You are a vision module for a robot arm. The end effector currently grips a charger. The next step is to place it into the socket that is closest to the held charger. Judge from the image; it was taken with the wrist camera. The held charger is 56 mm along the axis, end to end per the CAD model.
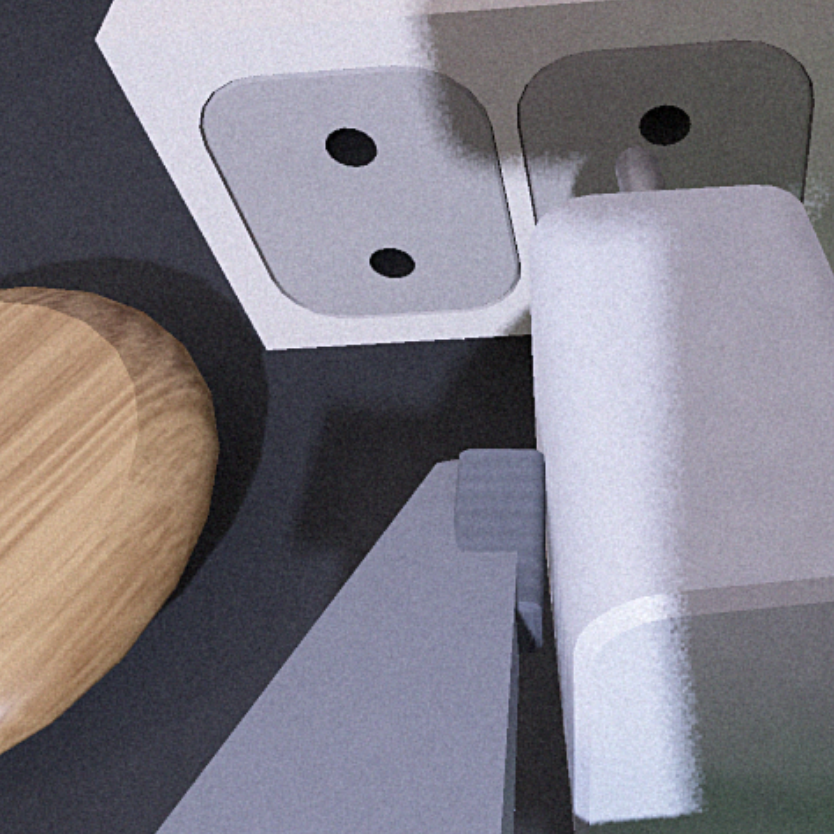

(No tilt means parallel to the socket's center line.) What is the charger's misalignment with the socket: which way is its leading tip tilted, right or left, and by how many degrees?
Left, 7 degrees
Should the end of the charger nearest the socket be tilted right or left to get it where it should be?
right
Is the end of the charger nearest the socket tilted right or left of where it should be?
left
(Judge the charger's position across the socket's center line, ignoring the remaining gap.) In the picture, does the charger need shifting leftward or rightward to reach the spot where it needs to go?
It needs shifting rightward.
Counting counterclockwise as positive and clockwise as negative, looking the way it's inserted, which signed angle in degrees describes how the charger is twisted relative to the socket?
-6°
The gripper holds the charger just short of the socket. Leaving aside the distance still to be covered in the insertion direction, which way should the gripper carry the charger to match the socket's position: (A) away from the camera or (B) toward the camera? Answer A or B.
A
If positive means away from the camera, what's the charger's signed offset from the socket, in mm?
-4.3 mm
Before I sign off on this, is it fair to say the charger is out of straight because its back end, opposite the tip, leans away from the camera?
No
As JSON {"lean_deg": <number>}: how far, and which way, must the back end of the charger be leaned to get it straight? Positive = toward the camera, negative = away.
{"lean_deg": -7}
